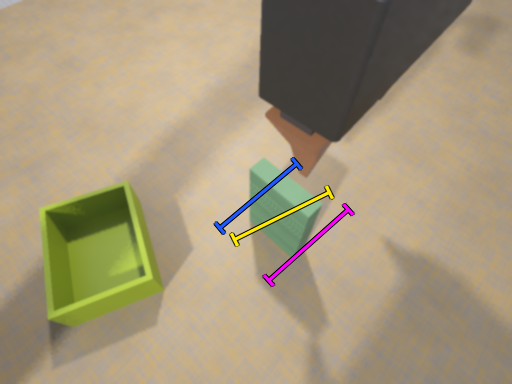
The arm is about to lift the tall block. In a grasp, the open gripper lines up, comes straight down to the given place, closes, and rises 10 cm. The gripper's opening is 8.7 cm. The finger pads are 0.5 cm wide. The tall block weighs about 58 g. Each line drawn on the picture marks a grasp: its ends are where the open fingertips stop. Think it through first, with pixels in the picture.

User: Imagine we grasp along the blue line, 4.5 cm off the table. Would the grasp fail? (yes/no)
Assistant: Open fingertips: [219, 228] and [296, 163]
Way in: clear.
The fingers overlap it by 3.6 cm from their tips.
Width at the pads: 1.4 cm
Once gripped, the pads press on it head-on.
Weight: about 58 g
Center of mass: [279, 213], 2.1 cm horizontally from the middle of where it's gripped
The pads can hold that.
Answer: no
